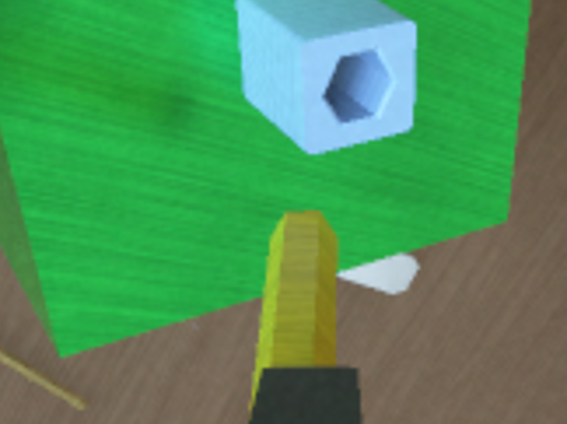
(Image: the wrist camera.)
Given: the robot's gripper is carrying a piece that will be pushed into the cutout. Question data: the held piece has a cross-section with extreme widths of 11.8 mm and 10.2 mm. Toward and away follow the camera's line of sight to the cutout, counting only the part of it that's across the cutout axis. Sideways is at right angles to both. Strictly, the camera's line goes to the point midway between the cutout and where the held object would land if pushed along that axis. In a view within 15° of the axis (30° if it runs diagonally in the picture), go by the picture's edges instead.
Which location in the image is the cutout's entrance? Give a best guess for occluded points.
[360, 88]
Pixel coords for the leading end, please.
[304, 237]
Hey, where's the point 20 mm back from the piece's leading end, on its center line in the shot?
[299, 299]
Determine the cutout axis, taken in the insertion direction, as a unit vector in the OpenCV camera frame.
[-0.51, -0.57, 0.65]
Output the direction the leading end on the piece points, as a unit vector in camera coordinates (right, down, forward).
[-0.03, -0.63, 0.77]
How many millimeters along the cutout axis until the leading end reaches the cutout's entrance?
4.7 mm
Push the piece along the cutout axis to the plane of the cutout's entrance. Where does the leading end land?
[292, 225]
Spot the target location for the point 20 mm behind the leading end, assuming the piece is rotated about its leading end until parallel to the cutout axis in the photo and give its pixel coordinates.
[359, 293]
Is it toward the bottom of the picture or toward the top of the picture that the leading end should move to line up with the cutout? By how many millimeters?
25.5 mm up
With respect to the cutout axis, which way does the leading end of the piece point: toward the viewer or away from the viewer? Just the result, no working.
Away
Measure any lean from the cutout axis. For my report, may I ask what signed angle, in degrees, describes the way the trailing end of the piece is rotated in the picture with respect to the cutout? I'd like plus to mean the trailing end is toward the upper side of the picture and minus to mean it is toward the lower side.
-20°
